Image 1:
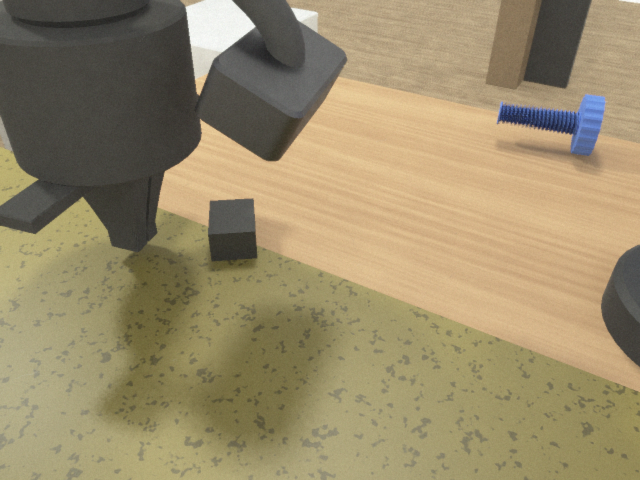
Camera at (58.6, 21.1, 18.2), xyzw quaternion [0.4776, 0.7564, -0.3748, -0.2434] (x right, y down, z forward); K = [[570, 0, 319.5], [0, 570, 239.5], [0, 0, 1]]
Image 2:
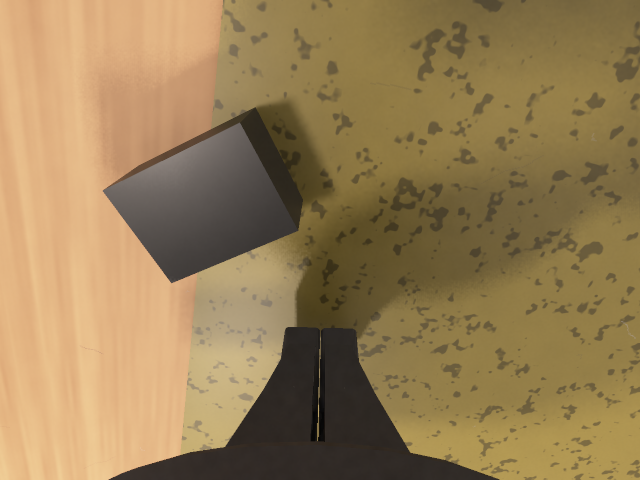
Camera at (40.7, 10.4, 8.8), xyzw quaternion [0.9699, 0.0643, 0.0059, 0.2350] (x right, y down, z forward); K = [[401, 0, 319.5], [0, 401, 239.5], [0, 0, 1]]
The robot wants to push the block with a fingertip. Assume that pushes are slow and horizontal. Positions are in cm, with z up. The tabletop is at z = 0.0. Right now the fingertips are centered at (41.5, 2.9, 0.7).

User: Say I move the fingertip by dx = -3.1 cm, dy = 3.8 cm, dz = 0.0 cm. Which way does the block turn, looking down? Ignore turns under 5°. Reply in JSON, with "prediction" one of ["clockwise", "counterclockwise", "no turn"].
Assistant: {"prediction": "clockwise"}

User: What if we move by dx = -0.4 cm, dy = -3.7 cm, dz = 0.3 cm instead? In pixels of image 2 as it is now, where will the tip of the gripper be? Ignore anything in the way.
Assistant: (291, 450)

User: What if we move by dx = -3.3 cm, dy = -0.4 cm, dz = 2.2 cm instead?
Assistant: (166, 419)

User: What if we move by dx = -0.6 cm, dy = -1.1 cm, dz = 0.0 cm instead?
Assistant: (292, 377)
